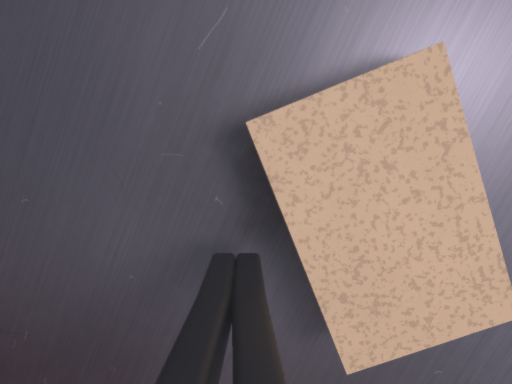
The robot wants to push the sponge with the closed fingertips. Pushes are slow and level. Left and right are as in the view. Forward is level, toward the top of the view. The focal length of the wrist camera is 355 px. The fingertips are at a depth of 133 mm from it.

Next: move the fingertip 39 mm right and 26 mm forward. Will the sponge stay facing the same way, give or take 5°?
No.

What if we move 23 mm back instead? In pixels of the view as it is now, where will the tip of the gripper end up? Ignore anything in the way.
(237, 324)

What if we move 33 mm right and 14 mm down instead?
(320, 254)
